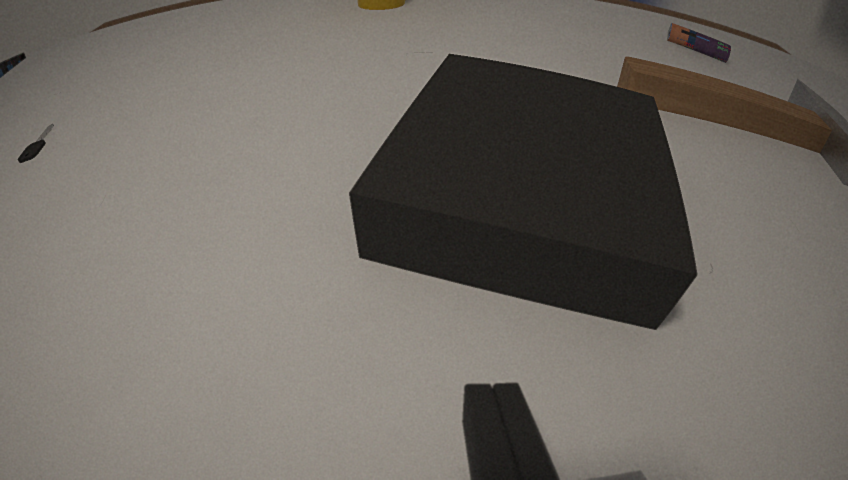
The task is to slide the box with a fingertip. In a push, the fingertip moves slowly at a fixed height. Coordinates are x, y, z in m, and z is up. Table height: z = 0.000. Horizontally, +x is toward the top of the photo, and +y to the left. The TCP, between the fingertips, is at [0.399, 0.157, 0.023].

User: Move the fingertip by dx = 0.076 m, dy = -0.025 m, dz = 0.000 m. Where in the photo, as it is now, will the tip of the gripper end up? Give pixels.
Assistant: [537, 190]

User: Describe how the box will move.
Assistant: It slides along with almost no turn.
